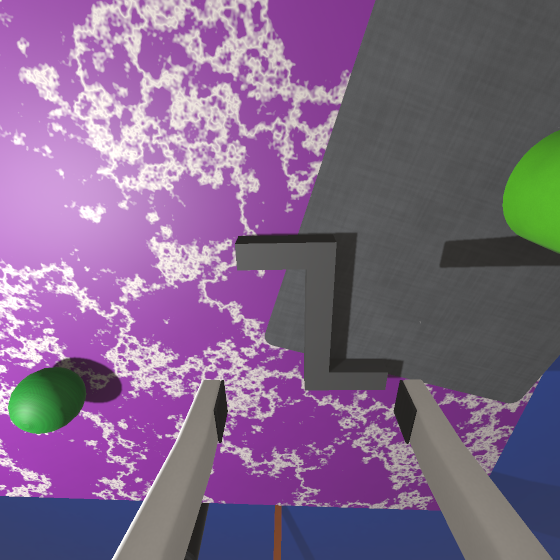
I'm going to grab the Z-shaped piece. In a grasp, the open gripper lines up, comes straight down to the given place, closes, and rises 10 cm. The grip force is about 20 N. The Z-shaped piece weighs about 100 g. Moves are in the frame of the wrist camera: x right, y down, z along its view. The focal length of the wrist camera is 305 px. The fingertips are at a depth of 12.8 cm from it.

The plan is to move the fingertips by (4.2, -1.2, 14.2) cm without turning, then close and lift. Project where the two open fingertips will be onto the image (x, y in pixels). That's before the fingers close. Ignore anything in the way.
(302, 321) and (382, 321)

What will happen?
It's held firmly, and lifts cleanly.
